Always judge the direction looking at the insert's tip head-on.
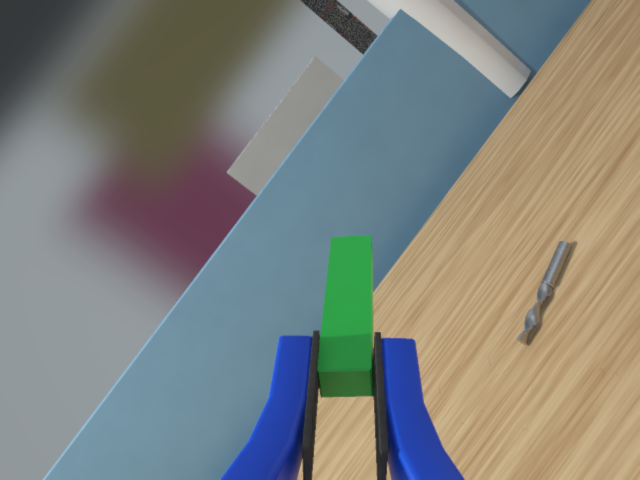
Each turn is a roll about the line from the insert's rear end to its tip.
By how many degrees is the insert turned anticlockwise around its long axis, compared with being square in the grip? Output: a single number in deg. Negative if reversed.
-5

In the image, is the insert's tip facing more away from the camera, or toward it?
away
